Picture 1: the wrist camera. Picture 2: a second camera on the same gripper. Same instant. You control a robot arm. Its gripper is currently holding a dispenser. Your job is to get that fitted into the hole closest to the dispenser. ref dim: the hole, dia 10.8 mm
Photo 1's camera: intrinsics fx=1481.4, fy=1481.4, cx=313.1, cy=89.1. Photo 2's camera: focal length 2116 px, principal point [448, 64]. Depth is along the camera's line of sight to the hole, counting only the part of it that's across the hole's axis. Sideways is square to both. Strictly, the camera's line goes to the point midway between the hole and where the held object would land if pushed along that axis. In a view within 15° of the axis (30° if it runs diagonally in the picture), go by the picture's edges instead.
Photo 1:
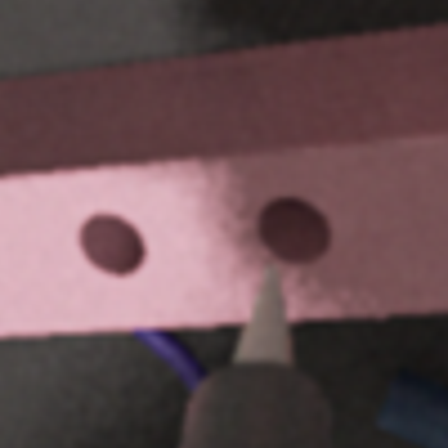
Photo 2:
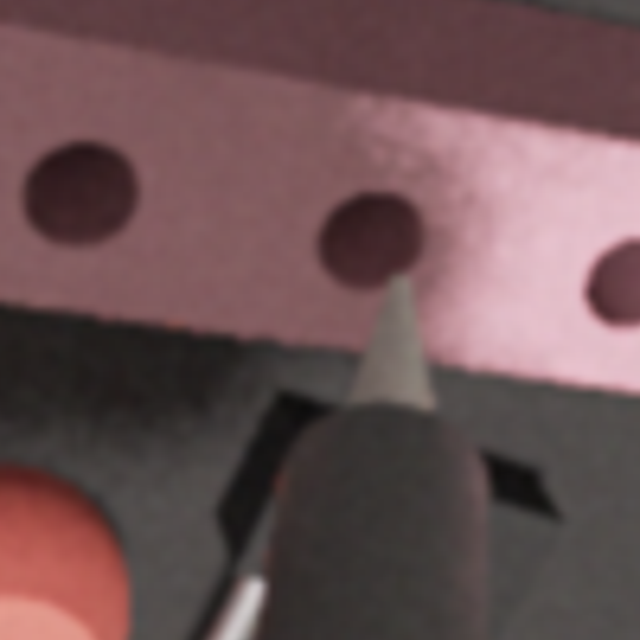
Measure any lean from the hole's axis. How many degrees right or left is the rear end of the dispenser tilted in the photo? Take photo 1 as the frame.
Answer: 11.4° right.
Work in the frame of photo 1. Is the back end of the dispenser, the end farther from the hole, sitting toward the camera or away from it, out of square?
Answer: Toward the camera
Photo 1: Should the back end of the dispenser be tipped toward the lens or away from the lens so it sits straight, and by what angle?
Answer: Away from the lens, 13.0°
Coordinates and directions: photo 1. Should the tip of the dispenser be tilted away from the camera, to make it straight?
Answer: No
